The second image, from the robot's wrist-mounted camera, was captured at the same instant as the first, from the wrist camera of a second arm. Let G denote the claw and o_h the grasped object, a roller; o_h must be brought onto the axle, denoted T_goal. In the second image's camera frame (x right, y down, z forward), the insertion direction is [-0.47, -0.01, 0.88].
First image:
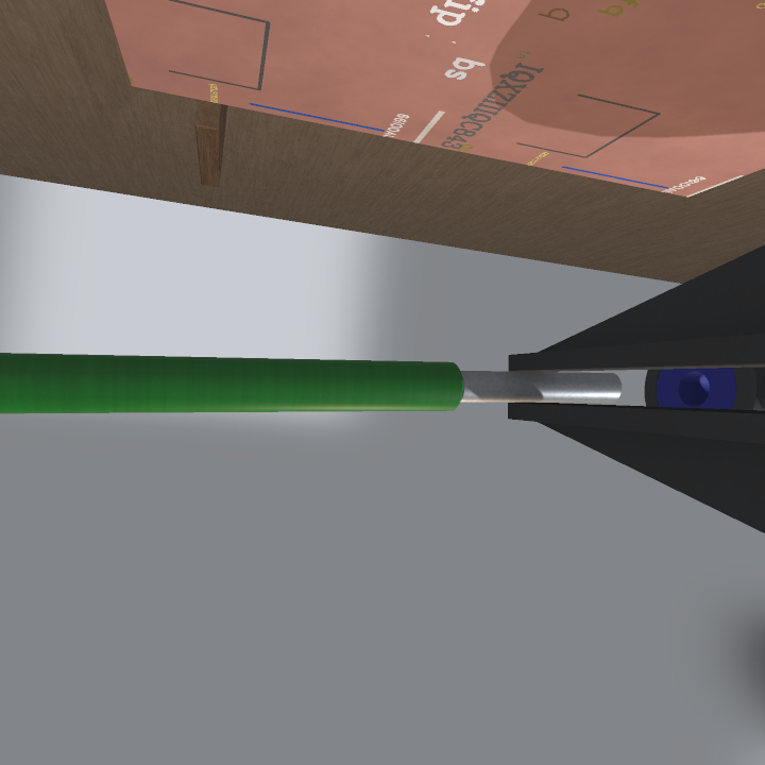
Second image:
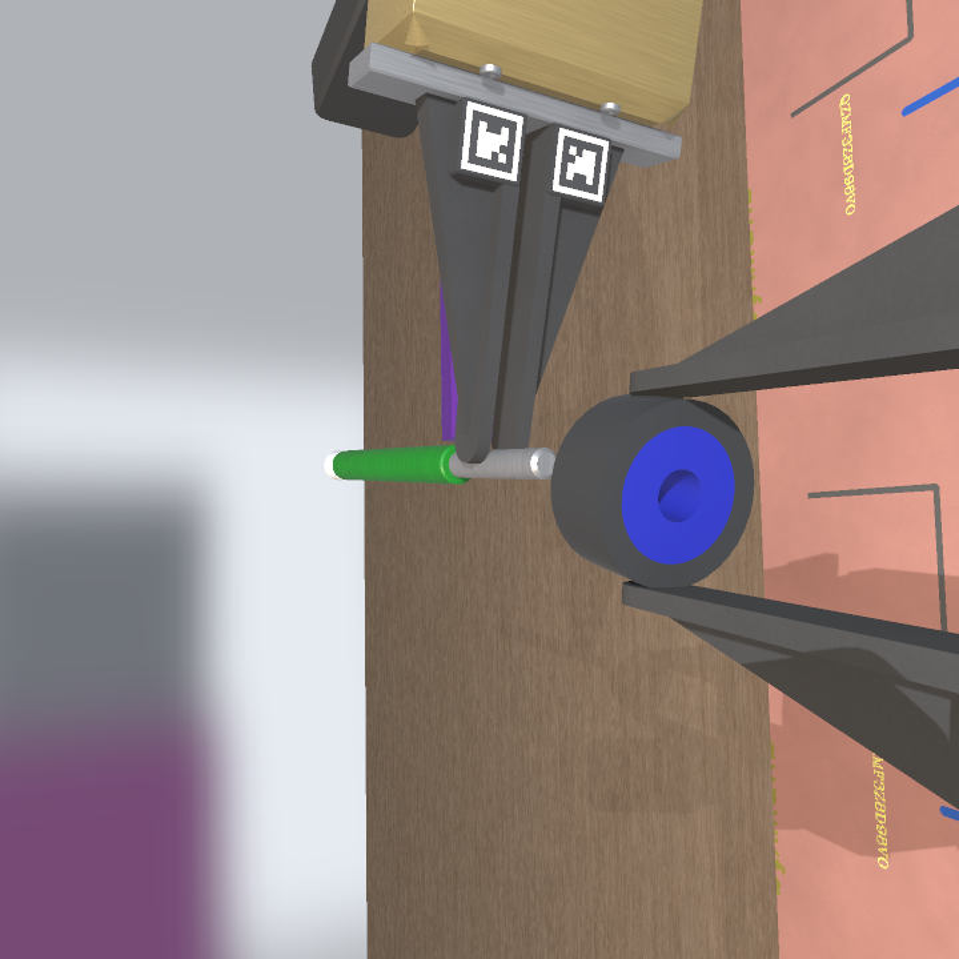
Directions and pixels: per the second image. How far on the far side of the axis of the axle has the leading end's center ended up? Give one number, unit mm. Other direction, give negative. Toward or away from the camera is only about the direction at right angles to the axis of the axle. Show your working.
The second image: leading end at (624, 481), axle at (546, 463)
The first image: leading end at (693, 389), axle at (615, 387)
Let g be the gap along the axis, d the offset away from the second image's camera, and s the offset downward in the second image
s ≈ 3.7 mm
In the second image it looks 15.7 mm out along the axis: 0.54 g + 0.84 d - 0.02 s = 15.7
In the first image it looks 20.7 mm out along the axis: 0.78 g + 0.02 d - 0.63 s = 20.7
Solving: g = 29.5 mm, d = -0.2 mm
=> -0.2
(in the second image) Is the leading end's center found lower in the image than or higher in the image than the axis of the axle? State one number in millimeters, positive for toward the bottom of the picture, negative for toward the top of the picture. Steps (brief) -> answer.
Leading end at (624, 481), axle at (546, 463)
Gap along the axis ≈ 29.5 mm
Pushed straight on, it lands at (545, 479)
Its miss has a component of 16.0 px toward the bottom of the picture
Scale that way ≈ 4.26 px/mm
Offset = 16.0 / 4.26 = 3.8 mm
=> 3.8
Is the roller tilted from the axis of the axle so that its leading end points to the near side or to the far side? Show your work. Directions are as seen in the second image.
If it were straight, the roller would be seen about 38° from end-on
It's seen about 36° from end-on
Its back end leans 38 - 36 = 2° to the near side, so its leading end points to the far side
=> far side
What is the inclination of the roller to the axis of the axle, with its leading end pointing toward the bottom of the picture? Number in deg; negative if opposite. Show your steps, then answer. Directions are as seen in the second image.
Leading end at (624, 481)
10 mm back along its center line: (655, 489)
If it were straight, that would be at (657, 482)
The difference has a component of 7.0 px toward the bottom of the picture
At about 5.23 px/mm, that's 7.0 / 5.23 = 1.3 mm
Its back end leans asin(1.3 / 10) = 7° that way, so its leading end points toward the top of the picture
=> -7
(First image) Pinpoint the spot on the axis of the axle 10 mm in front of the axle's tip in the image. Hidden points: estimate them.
(646, 387)
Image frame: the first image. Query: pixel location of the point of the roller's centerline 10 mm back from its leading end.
(717, 390)
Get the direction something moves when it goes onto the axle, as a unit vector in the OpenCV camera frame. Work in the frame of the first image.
[-0.95, -0.01, -0.32]
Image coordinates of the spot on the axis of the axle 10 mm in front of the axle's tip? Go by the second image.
(571, 463)
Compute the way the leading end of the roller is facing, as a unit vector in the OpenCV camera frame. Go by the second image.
[-0.42, -0.15, 0.90]
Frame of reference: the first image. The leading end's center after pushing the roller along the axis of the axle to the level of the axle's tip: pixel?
(605, 388)
